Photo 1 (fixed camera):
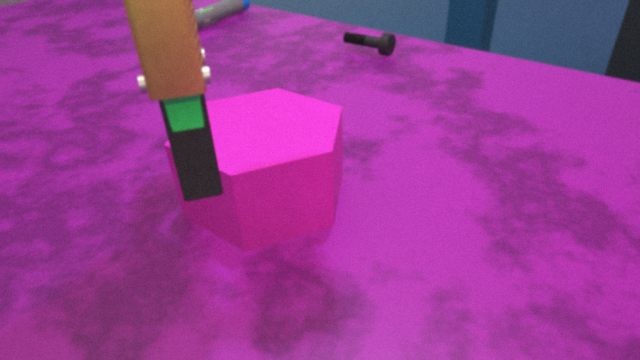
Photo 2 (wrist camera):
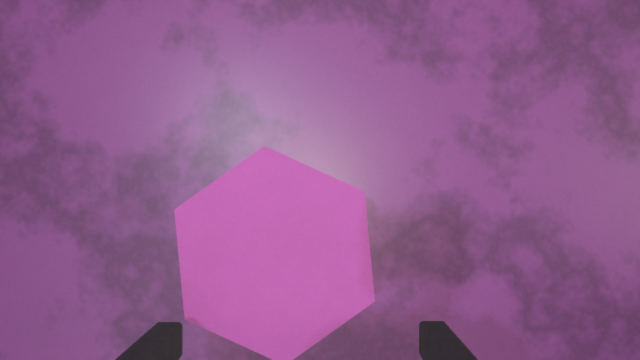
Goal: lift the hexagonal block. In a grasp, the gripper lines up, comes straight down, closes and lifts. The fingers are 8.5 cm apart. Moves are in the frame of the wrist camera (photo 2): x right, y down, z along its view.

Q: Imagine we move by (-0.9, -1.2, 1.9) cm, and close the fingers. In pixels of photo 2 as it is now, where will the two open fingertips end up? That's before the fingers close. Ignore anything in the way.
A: (177, 289) and (384, 288)

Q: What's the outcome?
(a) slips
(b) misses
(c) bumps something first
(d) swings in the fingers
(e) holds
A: e
